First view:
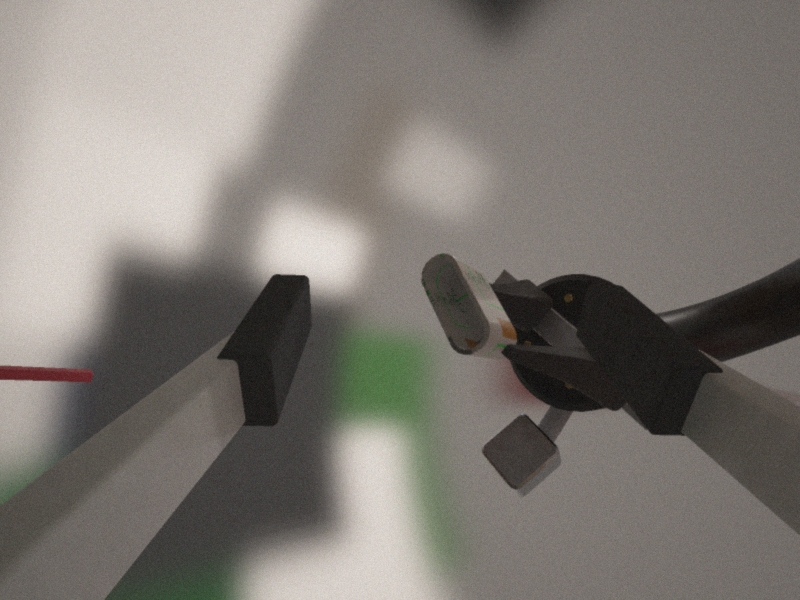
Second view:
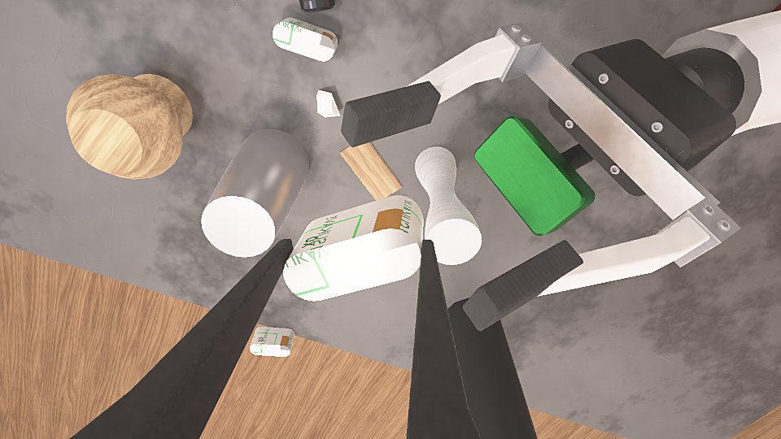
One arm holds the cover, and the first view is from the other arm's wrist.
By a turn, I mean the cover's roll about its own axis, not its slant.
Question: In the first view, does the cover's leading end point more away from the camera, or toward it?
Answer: Toward

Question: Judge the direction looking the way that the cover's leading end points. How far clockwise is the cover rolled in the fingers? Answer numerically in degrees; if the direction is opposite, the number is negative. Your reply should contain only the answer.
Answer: -17.3

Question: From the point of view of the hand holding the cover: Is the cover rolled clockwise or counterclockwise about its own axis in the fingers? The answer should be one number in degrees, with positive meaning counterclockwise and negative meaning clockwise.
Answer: +17.3

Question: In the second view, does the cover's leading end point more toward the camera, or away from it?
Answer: Away

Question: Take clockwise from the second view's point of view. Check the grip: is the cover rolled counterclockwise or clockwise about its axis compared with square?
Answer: Counterclockwise

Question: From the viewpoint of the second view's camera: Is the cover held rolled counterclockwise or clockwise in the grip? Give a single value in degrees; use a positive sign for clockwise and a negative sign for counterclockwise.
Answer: -17.3
